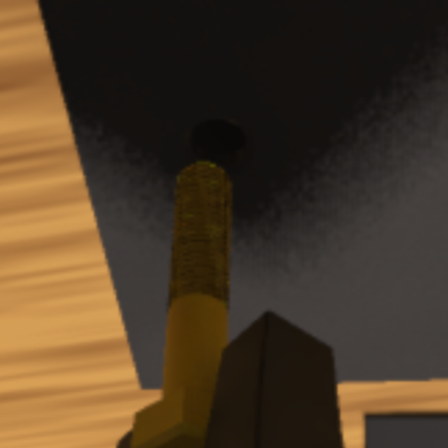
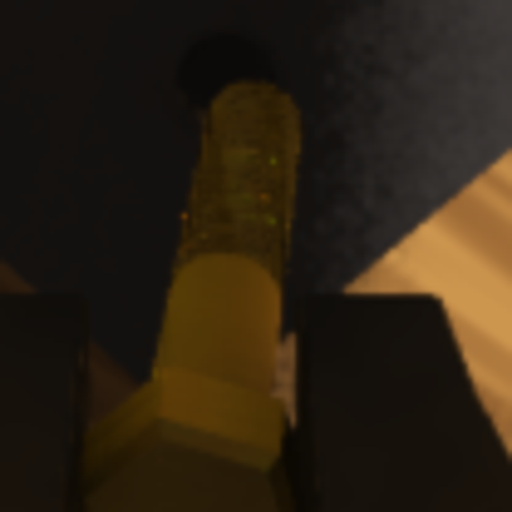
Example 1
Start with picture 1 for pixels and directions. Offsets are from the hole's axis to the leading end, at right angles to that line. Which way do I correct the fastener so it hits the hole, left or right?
right
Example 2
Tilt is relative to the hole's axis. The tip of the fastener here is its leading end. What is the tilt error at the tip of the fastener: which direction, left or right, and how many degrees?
Left, 3°
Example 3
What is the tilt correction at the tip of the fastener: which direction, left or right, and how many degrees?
Right, 3°
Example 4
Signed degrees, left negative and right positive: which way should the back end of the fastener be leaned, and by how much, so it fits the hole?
-3°
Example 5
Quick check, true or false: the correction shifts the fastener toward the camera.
True
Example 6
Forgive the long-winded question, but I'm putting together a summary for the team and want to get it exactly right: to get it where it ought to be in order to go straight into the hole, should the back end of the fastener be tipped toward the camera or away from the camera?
Away
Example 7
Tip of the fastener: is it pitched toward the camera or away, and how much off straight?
Away, 5°
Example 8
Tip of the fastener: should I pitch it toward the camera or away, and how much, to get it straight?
Toward, 5°
